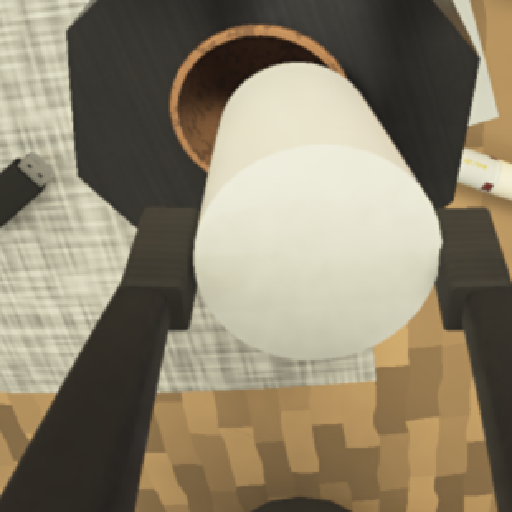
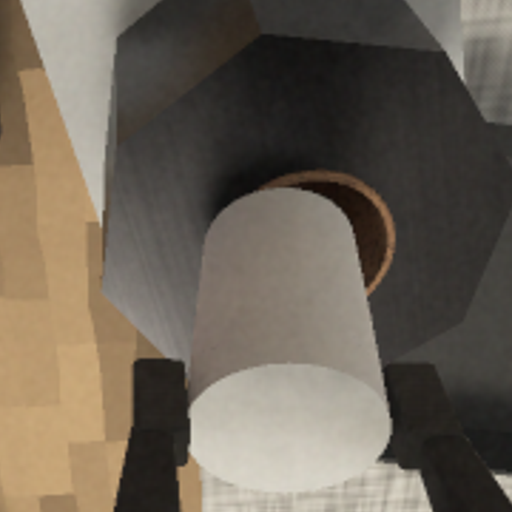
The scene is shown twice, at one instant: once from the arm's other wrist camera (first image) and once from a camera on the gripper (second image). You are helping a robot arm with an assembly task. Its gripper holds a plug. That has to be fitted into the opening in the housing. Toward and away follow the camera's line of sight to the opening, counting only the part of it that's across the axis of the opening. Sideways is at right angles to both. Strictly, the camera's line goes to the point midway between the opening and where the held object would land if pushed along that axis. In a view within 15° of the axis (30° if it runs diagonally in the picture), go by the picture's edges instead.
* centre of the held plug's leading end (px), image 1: [296, 137]
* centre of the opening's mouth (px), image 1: [261, 113]
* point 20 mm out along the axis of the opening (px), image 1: [253, 170]
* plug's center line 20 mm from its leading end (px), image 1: [304, 181]
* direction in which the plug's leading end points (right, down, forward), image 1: [-0.09, -0.31, 0.95]
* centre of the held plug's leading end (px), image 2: [278, 249]
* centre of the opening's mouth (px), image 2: [306, 253]
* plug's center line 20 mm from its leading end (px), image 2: [281, 321]
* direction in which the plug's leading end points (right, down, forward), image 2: [0.09, -0.76, 0.65]
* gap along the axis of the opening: 0.4 cm
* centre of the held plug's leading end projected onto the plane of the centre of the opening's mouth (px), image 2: [275, 239]
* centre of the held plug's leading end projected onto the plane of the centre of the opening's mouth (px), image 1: [296, 127]

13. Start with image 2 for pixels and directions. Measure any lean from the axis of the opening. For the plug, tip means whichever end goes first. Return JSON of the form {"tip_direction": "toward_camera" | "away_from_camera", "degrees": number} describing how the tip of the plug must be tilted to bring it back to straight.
{"tip_direction": "away_from_camera", "degrees": 6}

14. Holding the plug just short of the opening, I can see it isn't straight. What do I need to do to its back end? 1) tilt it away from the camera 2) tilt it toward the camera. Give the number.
2

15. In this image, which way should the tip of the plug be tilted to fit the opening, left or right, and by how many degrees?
Left, 8 degrees

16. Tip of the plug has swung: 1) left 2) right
2

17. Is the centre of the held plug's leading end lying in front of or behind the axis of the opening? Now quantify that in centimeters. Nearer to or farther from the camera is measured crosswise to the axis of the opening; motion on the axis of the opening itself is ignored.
0.5 cm in front

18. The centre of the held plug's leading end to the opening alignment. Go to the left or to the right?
right

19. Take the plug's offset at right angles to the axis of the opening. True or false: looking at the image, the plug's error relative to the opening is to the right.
False

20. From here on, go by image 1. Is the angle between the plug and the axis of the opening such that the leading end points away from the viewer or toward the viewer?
away
